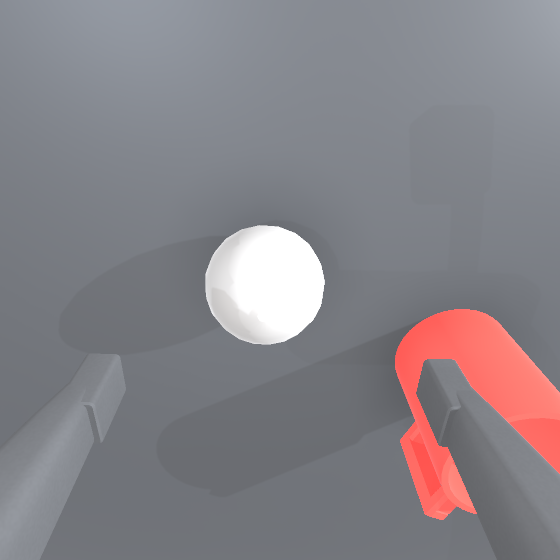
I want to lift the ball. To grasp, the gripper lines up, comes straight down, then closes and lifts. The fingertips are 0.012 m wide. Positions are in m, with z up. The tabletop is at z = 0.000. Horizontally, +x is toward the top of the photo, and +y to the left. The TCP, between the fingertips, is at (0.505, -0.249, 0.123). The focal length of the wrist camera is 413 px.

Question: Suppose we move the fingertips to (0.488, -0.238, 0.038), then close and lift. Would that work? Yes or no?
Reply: Yes

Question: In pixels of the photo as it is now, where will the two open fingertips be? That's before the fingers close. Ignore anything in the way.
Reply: (160, 288) and (338, 292)

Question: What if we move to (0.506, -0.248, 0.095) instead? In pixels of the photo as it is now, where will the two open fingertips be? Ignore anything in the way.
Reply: (144, 319) and (391, 324)

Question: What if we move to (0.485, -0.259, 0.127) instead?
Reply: (161, 430) and (443, 433)
